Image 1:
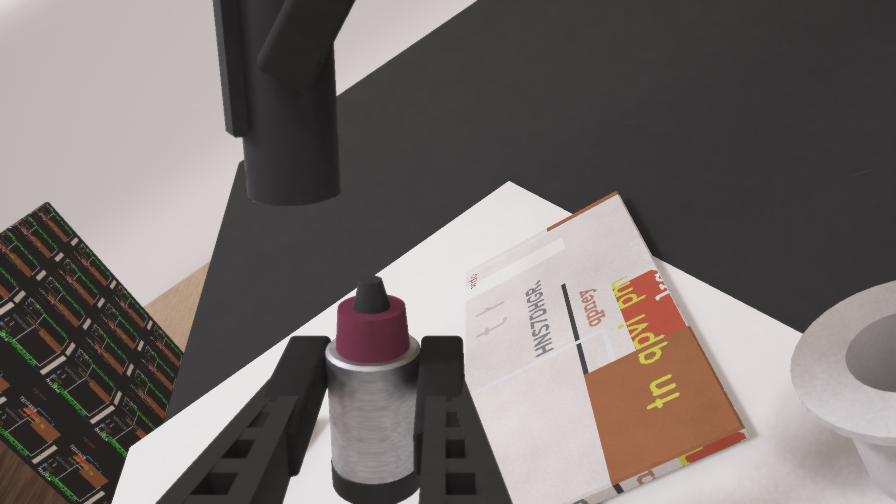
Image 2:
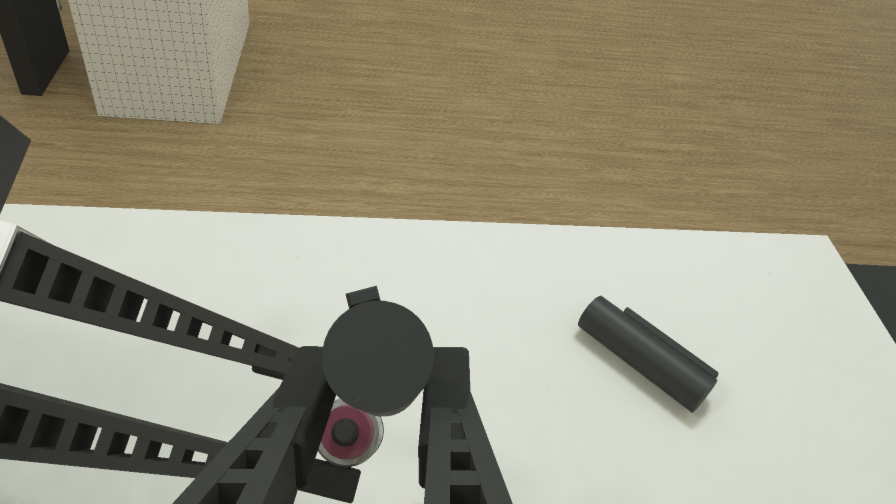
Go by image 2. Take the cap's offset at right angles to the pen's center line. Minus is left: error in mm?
9.3 mm

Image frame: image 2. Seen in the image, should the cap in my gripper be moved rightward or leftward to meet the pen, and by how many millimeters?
Leftward, 9.3 mm

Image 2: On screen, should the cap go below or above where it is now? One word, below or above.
below

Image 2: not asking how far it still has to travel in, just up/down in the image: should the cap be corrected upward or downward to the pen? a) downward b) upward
a

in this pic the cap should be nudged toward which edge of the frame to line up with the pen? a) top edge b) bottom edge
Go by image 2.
b
